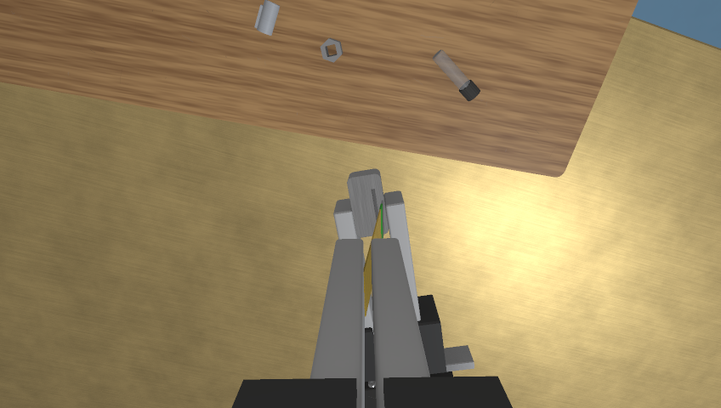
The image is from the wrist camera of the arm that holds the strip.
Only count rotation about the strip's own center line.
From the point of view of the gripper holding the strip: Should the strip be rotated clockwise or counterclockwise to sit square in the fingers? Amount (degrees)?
clockwise, 1 degree

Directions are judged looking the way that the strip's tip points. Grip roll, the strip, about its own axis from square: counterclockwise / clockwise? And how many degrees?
counterclockwise, 1 degree

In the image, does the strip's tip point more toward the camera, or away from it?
away
